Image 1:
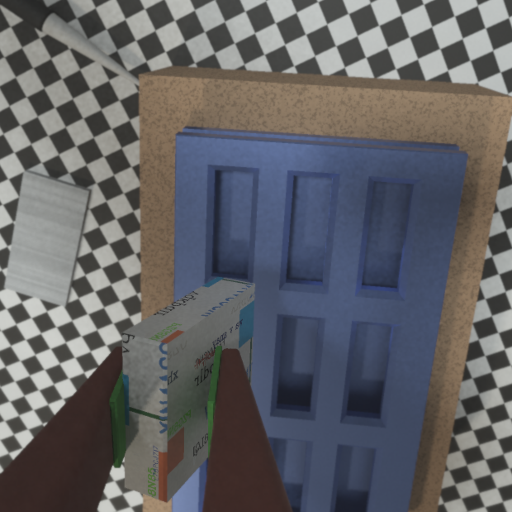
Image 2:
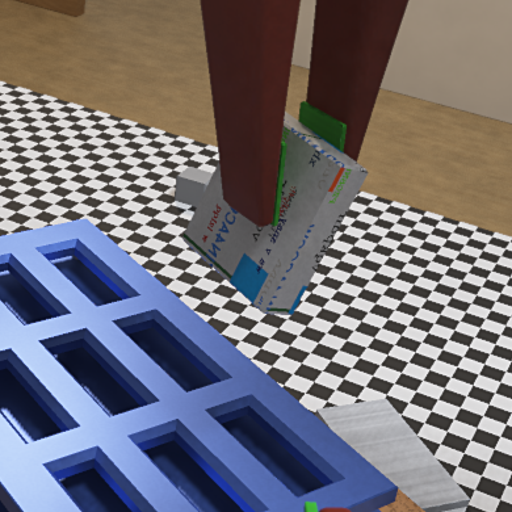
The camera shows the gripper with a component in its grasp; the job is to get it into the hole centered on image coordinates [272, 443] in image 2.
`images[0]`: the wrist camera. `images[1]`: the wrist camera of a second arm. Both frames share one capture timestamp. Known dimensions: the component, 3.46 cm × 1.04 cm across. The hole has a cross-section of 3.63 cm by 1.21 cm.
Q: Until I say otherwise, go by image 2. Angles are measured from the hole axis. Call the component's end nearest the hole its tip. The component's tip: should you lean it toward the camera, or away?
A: away

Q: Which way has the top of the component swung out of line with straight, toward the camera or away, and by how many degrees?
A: Away from the camera, 11°

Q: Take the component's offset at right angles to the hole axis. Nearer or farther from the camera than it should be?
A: farther

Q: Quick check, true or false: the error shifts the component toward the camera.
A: False

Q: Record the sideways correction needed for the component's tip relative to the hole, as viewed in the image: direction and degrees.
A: Right, 18°

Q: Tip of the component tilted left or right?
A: Left

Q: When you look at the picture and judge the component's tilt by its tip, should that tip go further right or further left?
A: The tip should go further right.

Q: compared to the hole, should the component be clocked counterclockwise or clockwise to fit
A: clockwise

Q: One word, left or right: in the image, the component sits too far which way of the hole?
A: left
